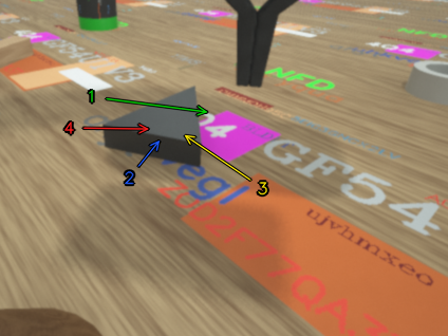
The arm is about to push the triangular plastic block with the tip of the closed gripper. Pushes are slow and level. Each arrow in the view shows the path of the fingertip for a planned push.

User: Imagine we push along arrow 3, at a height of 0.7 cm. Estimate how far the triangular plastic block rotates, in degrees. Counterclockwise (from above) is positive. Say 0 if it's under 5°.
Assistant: -16
